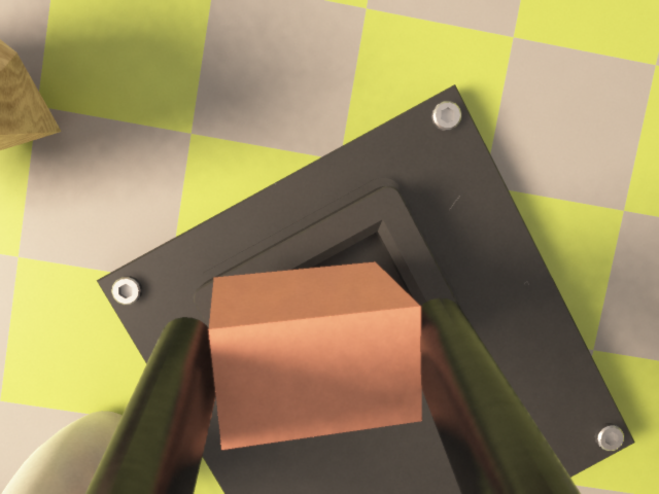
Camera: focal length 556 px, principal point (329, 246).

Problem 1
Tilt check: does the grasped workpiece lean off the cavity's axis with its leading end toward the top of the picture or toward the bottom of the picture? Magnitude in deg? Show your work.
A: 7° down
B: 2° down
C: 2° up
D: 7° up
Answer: Leading end at (299, 316)
20 mm back along its center line: (314, 357)
If it were straight, that would be at (298, 343)
The difference has a component of 15.1 px toward the bottom of the picture
At about 5.88 px/mm, that's 15.1 / 5.88 = 2.6 mm
Its back end leans asin(2.6 / 20) = 7° that way, so its leading end points toward the top of the picture
Final answer: D
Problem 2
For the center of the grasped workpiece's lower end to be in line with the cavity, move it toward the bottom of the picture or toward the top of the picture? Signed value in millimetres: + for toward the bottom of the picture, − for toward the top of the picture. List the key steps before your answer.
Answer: Leading end at (299, 316), cavity at (333, 313)
Gap along the axis ≈ 8.4 mm
Pushed straight in, it lands at (299, 308)
Its miss has a component of 6.0 px toward the top of the picture
Scale that way ≈ 4.54 px/mm
Offset = 6.0 / 4.54 = 1.3 mm
Final answer: 1.3
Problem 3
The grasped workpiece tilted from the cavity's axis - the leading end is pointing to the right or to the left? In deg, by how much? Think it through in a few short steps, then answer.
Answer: Leading end at (299, 316)
20 mm back along its center line: (314, 357)
If it were straight, that would be at (298, 343)
The difference has a component of 15.5 px to the right
At about 6.02 px/mm, that's 15.5 / 6.02 = 2.6 mm
Its back end leans asin(2.6 / 20) = 7° that way, so its leading end points to the left
Final answer: left, 7°
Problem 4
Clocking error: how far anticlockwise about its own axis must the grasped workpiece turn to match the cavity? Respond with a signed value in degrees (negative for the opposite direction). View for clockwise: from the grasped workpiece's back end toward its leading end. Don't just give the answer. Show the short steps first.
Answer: Across its leading end, its midline runs from (218, 325) to (376, 308)
Matched to the cavity, that would run from (229, 356) to (368, 277)
So it's rolled about 25° clockwise
Final answer: 25
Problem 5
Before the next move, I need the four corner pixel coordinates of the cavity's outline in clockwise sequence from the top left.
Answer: (239, 308), (378, 231), (425, 319), (288, 394)
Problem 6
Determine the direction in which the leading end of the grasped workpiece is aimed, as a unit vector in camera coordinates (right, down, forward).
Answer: [-0.17, -0.22, 0.96]
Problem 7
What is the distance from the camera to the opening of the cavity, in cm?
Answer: 12.2 cm
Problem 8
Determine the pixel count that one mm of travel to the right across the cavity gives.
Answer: 4.6
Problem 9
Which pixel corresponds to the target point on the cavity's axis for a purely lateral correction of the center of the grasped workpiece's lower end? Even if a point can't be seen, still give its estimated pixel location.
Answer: (335, 322)
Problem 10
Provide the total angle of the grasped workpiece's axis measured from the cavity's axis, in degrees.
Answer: 10°
